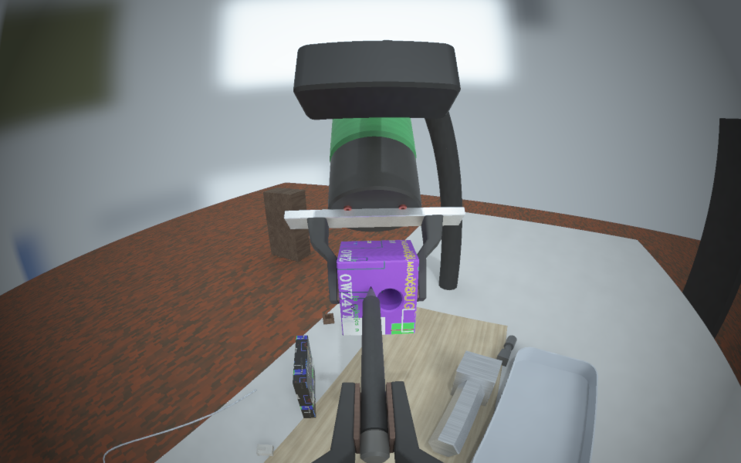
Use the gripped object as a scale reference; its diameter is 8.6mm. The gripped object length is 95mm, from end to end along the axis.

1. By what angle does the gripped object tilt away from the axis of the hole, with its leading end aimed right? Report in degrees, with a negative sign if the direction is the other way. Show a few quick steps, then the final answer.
Leading end at (370, 287)
50 mm back along its center line: (372, 355)
If it were straight, that would be at (373, 349)
The difference has a component of 1.6 px left
At about 2.59 px/mm, that's 1.6 / 2.59 = 0.6 mm
Its rear end leans asin(0.6 / 50) = 1° that way, so its leading end points right
Answer: 1

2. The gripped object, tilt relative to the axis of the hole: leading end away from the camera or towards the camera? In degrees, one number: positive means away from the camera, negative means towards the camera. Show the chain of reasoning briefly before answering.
Leading end at (370, 287)
50 mm back along its center line: (372, 355)
If it were straight, that would be at (373, 349)
The difference has a component of 6.6 px away from the camera
At about 1.87 px/mm, that's 6.6 / 1.87 = 3.5 mm
Its rear end leans asin(3.5 / 50) = 4° that way, so its leading end points towards the camera
Answer: -4

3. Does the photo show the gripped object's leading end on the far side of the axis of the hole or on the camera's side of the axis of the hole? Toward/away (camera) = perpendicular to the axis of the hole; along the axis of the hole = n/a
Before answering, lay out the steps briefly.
Leading end at (370, 287), hole at (389, 300)
Gap along the axis ≈ 0.4 mm
Pushed straight in, it lands at (370, 286)
Its miss has a component of 15.5 px towards the camera
Scale that way ≈ 1.58 px/mm
Offset = 15.5 / 1.58 = 9.8 mm
Answer: camera's side
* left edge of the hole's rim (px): (376, 301)
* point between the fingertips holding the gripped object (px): (373, 392)
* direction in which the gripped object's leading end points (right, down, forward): [-0.01, -0.37, 0.93]
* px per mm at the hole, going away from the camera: 1.5
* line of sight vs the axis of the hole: 32 degrees
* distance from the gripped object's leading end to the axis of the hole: 13.6 mm
